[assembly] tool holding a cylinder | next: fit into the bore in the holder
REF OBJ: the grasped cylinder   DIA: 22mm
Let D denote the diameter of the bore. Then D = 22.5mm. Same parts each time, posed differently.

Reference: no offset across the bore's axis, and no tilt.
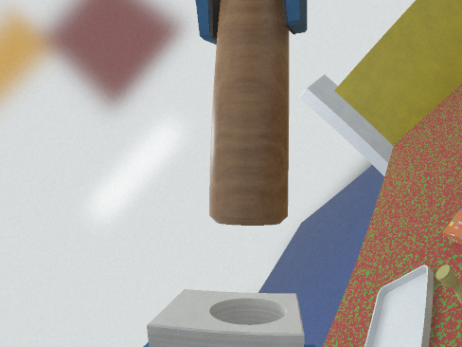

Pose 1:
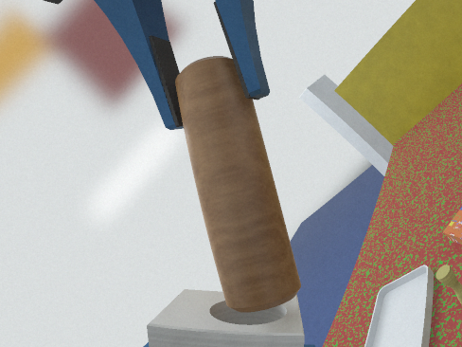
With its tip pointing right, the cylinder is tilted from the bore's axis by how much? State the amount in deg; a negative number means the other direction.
15.1
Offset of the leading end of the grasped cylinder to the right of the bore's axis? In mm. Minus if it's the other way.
5
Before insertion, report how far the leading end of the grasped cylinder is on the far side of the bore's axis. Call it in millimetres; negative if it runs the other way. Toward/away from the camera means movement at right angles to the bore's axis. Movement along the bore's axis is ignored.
-1
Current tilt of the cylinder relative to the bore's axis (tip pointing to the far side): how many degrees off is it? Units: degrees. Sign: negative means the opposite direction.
-4.7
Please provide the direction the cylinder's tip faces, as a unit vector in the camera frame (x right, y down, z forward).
[0.25, 0.97, -0.08]
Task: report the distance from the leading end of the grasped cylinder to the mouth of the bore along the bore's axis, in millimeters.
3 mm

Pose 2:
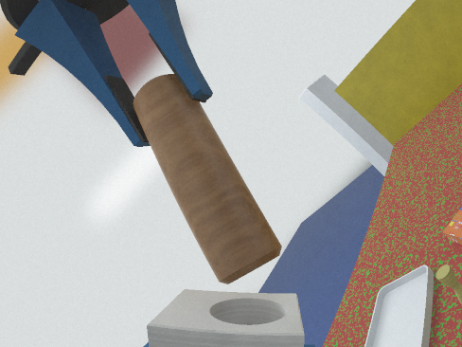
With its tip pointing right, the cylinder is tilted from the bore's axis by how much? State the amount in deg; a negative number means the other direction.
30.0
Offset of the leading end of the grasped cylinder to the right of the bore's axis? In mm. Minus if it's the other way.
2
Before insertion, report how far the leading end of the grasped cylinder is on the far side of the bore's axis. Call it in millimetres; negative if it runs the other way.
6
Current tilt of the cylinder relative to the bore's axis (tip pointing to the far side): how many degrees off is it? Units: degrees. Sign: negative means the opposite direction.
-13.9
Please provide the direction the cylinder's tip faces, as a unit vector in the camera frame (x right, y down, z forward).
[0.50, 0.85, -0.18]
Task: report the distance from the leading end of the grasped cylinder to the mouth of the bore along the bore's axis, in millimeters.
11 mm
